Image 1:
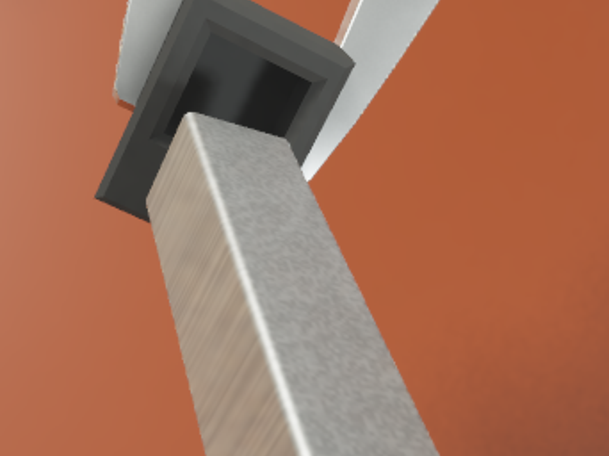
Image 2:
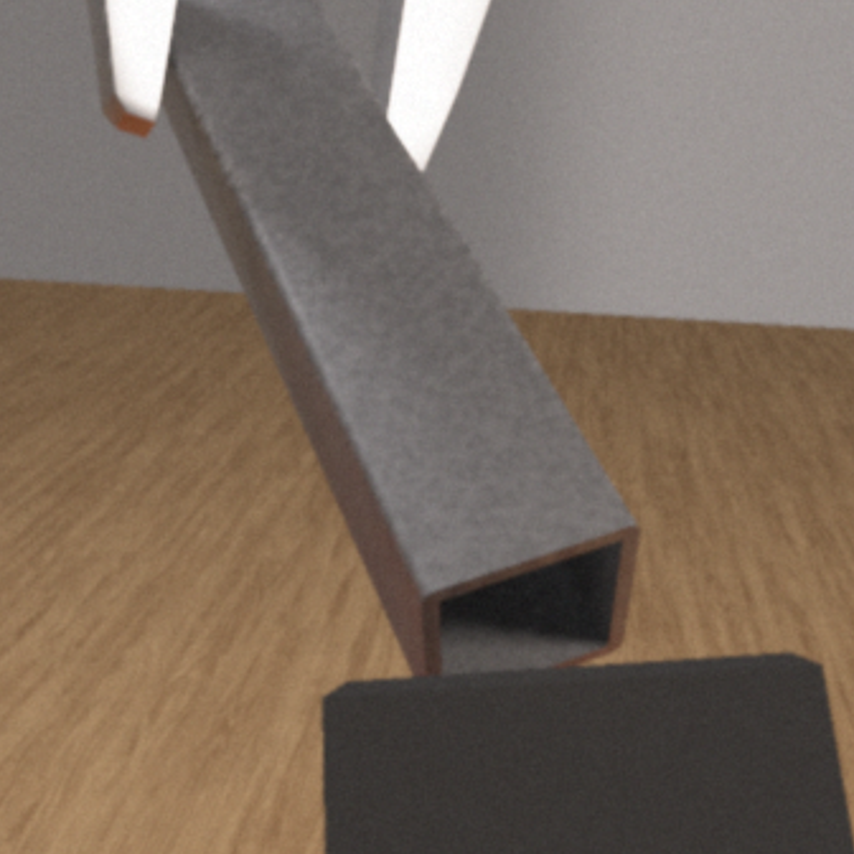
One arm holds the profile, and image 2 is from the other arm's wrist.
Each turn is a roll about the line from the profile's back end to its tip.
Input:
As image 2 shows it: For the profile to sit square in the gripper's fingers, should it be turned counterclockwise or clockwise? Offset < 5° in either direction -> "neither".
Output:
Clockwise
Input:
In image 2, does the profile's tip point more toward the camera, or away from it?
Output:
Toward
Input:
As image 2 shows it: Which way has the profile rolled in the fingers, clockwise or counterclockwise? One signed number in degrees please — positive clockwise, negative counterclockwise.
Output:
-29
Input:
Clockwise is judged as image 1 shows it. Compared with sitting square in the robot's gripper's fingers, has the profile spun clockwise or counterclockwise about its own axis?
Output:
Clockwise
